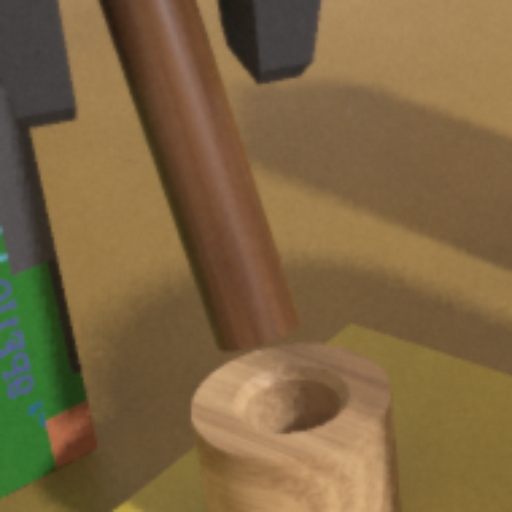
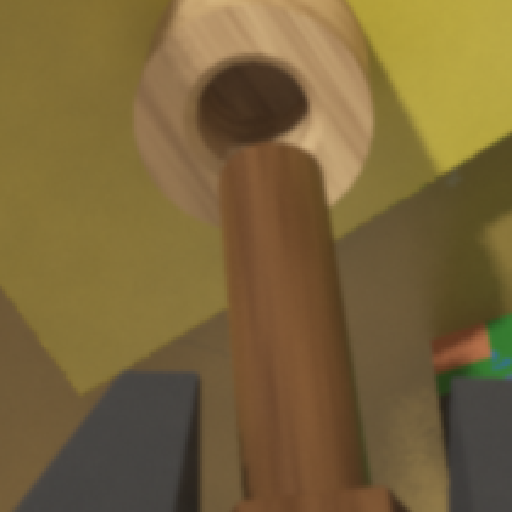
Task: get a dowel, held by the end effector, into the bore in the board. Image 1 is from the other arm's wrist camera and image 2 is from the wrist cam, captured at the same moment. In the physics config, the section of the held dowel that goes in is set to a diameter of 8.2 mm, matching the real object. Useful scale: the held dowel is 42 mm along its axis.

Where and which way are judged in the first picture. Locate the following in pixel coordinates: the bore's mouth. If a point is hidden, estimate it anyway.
(291, 398)
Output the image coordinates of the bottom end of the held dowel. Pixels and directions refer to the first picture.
(259, 334)
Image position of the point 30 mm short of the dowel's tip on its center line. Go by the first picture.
(156, 26)
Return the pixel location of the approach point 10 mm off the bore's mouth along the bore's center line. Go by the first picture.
(280, 311)
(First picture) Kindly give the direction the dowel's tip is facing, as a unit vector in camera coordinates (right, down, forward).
[0.26, 0.92, 0.29]
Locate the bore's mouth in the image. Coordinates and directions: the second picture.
(253, 120)
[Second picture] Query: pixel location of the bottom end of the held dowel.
(271, 183)
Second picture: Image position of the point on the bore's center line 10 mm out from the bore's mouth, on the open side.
(248, 166)
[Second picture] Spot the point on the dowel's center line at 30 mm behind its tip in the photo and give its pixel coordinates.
(308, 503)
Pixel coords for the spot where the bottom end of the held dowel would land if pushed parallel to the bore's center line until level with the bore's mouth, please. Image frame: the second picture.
(273, 153)
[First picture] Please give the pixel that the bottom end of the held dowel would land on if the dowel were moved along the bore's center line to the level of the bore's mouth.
(266, 388)
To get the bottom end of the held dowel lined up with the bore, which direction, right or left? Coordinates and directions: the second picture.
Left
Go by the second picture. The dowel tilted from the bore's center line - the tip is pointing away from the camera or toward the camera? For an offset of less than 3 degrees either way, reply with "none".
Toward
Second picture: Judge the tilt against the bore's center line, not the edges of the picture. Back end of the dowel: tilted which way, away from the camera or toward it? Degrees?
Away from the camera, 19.3°
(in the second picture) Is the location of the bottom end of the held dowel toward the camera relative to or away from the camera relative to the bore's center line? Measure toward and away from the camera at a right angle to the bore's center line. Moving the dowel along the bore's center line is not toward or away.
Away
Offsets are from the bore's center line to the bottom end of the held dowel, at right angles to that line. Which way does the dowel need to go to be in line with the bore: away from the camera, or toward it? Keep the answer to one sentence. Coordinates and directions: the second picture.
It needs to go toward the camera.
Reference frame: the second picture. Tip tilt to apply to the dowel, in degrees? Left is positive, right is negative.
-7.5°
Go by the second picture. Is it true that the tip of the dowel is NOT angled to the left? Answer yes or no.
no
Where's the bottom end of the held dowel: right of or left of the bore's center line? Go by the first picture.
Left
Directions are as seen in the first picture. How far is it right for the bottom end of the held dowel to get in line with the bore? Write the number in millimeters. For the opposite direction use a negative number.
2
